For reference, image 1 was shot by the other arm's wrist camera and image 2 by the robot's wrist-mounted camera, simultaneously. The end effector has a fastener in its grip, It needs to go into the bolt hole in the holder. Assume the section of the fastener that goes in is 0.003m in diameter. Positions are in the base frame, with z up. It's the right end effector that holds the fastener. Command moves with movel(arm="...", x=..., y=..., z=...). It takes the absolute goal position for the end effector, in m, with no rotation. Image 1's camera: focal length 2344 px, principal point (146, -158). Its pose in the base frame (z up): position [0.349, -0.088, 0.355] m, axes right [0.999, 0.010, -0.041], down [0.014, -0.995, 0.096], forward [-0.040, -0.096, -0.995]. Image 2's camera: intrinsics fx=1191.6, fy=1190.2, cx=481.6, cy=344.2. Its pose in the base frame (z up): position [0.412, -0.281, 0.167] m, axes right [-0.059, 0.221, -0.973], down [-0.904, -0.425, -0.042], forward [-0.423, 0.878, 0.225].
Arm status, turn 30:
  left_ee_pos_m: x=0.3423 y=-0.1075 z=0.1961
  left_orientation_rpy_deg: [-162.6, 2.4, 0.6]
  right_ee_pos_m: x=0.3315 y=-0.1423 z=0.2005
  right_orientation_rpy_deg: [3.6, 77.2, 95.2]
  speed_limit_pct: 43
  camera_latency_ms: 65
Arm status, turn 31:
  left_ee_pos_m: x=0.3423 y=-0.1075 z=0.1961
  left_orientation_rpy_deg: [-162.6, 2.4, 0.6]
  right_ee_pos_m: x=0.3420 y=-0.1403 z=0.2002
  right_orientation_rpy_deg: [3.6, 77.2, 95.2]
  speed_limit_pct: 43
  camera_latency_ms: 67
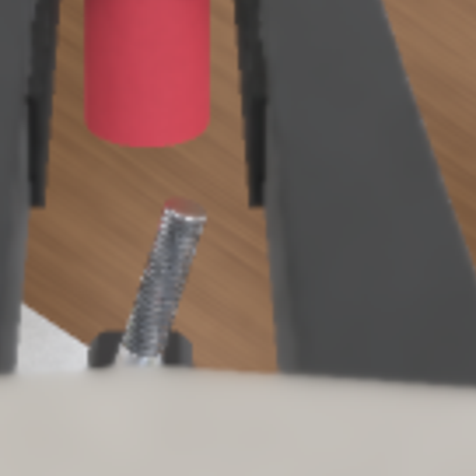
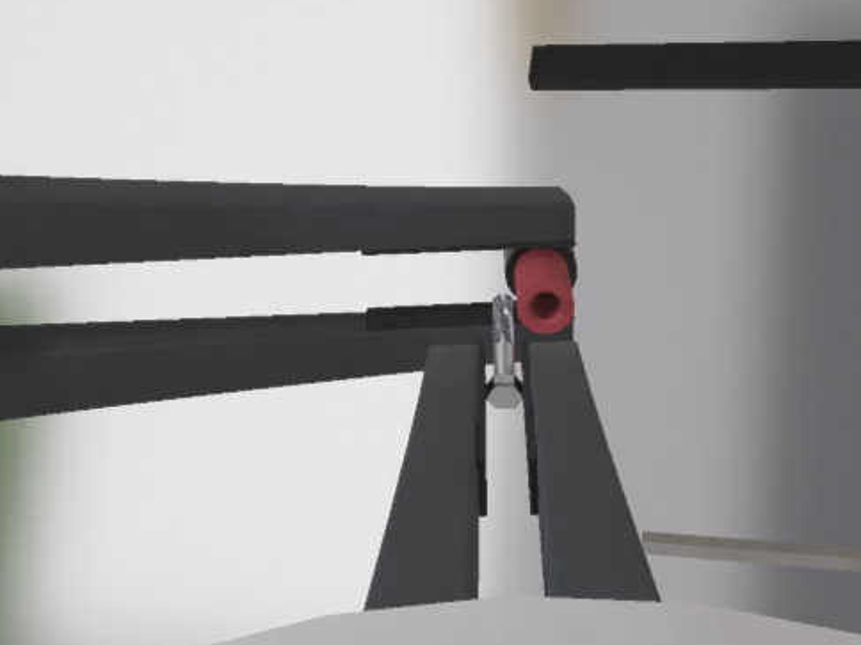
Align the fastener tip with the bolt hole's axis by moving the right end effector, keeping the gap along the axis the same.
movel(arm="right", x=0.3391, y=-0.1389, z=0.1940)

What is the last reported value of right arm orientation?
[3.6, 77.2, 95.2]
